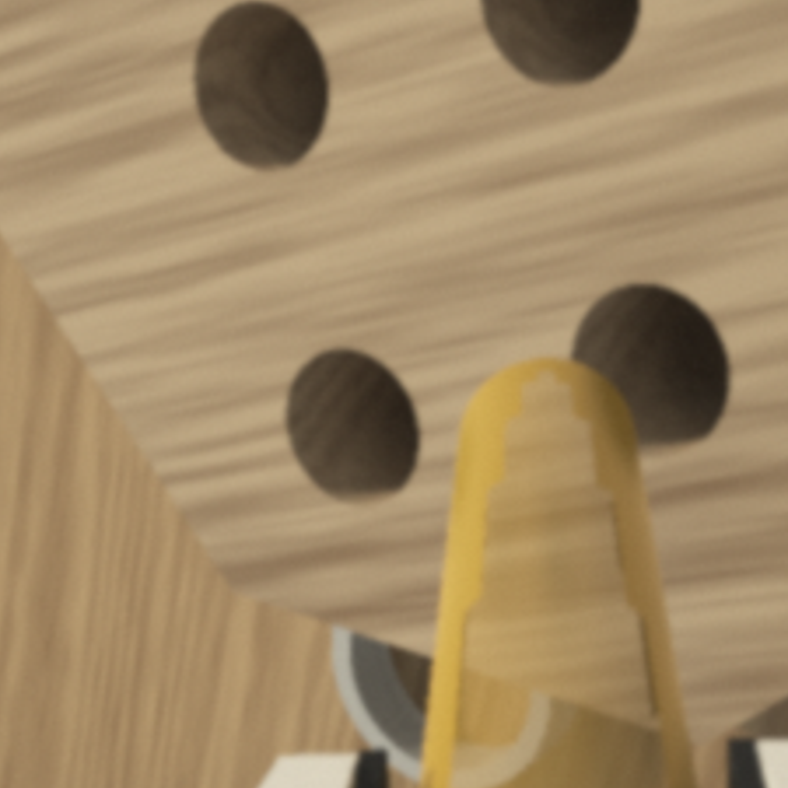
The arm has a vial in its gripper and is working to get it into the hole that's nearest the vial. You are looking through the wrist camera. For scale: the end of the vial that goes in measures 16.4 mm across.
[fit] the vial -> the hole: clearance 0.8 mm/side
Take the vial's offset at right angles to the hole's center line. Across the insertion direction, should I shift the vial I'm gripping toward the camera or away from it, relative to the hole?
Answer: I should shift it toward the camera.
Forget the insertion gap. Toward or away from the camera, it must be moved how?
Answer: Toward the camera
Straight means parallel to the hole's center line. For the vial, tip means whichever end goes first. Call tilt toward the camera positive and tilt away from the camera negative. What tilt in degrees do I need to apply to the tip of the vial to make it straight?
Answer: +25°
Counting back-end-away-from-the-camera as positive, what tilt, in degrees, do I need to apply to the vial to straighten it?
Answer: 25 degrees
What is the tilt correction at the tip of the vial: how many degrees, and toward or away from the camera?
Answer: 25° toward the camera
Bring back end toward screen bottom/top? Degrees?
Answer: Toward screen top, 15°
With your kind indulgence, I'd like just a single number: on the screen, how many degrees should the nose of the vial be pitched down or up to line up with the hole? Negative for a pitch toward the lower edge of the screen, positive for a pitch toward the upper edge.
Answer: -15°
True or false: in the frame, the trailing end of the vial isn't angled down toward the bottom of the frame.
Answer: False
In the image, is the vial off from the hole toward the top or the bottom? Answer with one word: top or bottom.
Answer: bottom
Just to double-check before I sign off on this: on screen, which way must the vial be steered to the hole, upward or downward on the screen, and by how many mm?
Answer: Upward, 2.0 mm
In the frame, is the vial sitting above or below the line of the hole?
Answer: Below
